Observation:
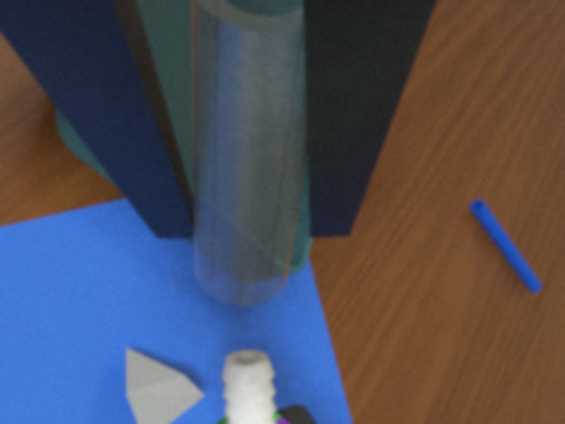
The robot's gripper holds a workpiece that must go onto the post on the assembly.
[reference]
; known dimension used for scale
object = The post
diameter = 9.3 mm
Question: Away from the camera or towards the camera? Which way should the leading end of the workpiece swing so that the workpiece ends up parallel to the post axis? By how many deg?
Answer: towards, 34°
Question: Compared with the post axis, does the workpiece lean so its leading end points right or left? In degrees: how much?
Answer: left, 5°
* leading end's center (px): (241, 270)
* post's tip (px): (246, 358)
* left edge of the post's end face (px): (226, 359)
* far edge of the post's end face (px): (246, 350)
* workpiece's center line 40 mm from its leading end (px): (258, 41)
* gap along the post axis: 15.6 mm
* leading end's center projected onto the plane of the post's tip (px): (247, 358)
